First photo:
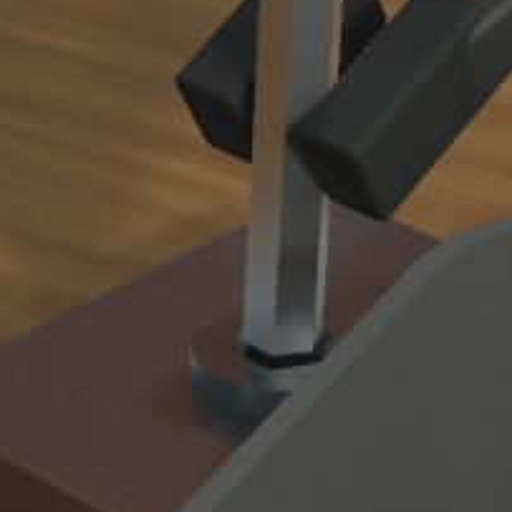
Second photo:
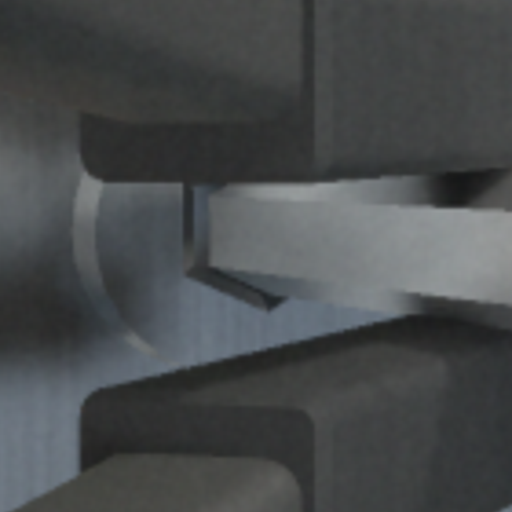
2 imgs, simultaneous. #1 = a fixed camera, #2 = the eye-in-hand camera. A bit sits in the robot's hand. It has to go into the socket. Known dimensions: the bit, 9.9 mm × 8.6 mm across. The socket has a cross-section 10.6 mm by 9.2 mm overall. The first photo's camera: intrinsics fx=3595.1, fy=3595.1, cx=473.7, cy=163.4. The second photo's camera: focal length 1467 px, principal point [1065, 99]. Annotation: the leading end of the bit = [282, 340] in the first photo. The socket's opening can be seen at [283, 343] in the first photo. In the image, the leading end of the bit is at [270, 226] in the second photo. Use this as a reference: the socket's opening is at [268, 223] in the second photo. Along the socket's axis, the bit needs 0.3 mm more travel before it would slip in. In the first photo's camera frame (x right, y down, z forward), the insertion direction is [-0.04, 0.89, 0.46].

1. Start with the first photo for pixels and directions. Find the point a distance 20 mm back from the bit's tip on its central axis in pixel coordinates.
[290, 191]
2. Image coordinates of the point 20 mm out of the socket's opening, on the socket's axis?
[285, 195]
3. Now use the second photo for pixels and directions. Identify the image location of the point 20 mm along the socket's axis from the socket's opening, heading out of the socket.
[411, 238]
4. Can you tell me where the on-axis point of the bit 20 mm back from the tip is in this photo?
[404, 237]
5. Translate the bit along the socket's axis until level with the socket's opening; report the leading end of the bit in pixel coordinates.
[268, 226]
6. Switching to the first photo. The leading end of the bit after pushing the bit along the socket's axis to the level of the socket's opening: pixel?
[282, 342]
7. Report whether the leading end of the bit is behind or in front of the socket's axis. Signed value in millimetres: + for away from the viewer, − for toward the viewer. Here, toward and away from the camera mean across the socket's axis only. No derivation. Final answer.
+0.2
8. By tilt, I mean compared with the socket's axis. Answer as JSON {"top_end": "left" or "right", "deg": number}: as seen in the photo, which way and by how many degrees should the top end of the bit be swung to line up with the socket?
{"top_end": "left", "deg": 2.1}
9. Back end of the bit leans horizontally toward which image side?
Right
